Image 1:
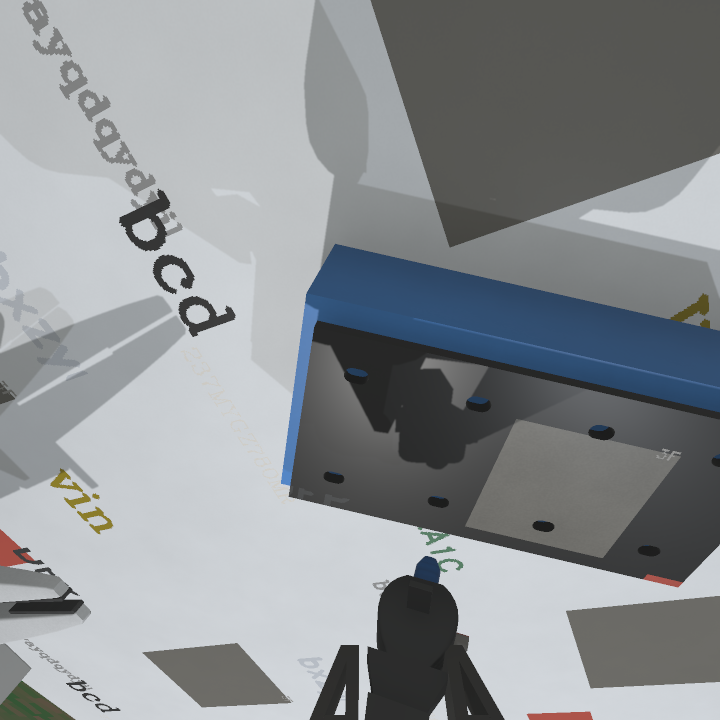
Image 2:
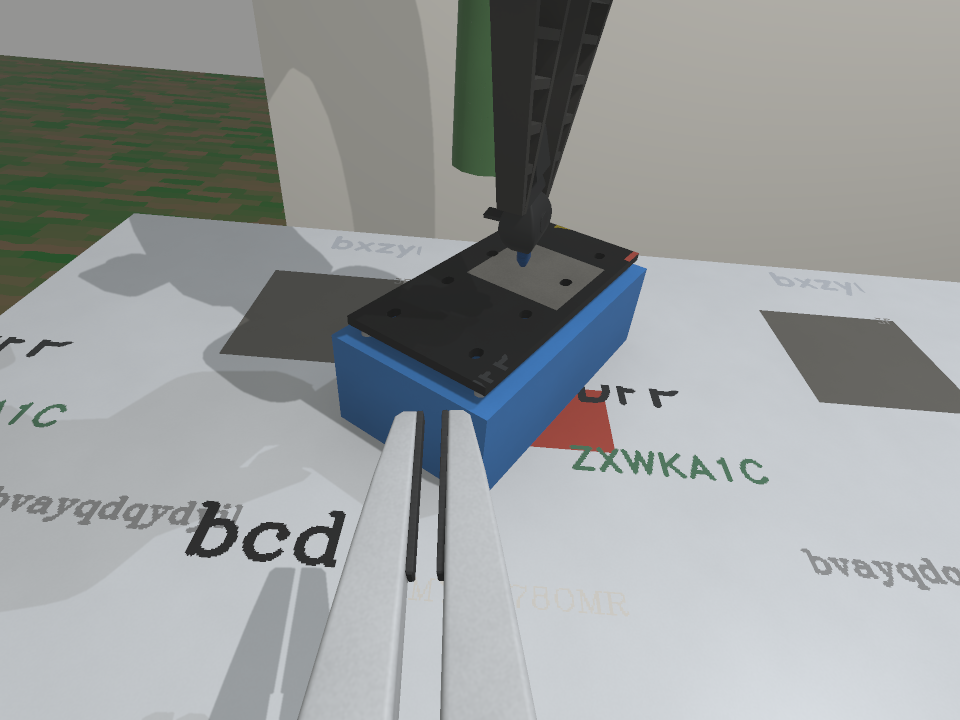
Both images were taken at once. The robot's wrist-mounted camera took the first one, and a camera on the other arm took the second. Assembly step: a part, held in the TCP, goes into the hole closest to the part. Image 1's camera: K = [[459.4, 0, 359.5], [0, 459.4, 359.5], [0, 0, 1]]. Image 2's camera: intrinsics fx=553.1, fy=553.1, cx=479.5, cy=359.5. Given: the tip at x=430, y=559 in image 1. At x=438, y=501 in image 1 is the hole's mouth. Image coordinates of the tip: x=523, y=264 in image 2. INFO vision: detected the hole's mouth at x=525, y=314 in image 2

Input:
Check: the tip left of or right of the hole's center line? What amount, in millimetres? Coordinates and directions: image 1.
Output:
left, 2.7 mm
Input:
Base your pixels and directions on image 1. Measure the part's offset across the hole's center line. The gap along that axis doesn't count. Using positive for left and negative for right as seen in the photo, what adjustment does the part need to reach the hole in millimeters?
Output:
-2.7 mm
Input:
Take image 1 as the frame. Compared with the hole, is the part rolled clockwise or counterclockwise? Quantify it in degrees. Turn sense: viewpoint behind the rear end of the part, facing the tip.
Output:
counterclockwise, 11°
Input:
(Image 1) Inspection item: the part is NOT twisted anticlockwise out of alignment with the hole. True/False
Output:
False
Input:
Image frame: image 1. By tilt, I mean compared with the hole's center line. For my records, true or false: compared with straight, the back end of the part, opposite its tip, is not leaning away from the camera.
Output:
True
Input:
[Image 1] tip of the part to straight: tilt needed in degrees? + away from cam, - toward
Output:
-2°
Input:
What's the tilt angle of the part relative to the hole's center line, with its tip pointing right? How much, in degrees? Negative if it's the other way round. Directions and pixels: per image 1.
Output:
+10
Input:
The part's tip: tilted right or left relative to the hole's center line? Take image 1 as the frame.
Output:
right
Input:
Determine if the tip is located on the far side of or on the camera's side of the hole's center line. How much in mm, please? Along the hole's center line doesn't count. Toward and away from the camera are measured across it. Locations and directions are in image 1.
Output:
camera's side, 3.3 mm
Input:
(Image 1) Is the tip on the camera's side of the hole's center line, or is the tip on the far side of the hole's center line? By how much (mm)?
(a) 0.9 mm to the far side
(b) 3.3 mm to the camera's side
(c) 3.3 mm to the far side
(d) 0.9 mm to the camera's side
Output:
b
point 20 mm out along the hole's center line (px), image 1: x=439, y=553
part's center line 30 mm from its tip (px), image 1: x=407, y=665
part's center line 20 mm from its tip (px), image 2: x=525, y=221
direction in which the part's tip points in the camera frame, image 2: [0.02, 0.68, 0.73]
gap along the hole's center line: 24.9 mm
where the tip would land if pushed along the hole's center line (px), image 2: x=516, y=315
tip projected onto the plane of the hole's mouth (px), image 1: x=430, y=494
